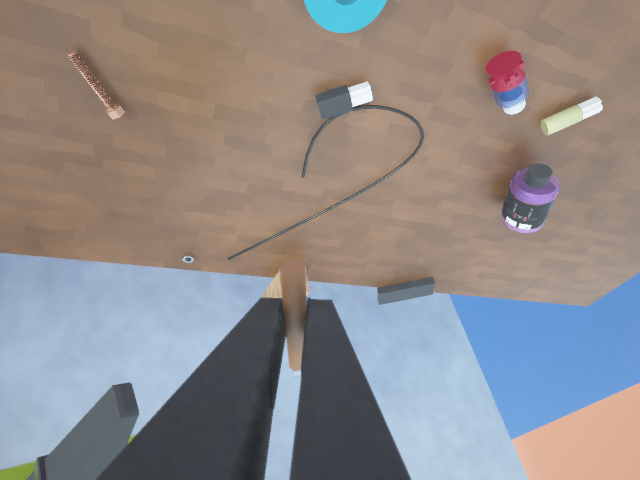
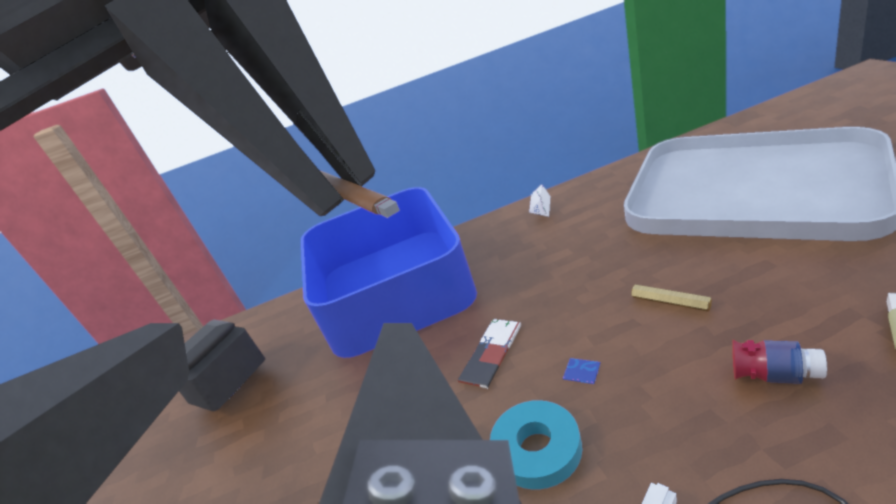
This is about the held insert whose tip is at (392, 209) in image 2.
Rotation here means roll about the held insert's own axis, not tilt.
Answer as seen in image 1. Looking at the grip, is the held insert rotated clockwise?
no

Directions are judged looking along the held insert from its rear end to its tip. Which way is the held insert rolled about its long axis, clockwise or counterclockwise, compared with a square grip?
counterclockwise

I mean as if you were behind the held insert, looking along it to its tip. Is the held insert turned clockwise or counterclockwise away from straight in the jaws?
counterclockwise
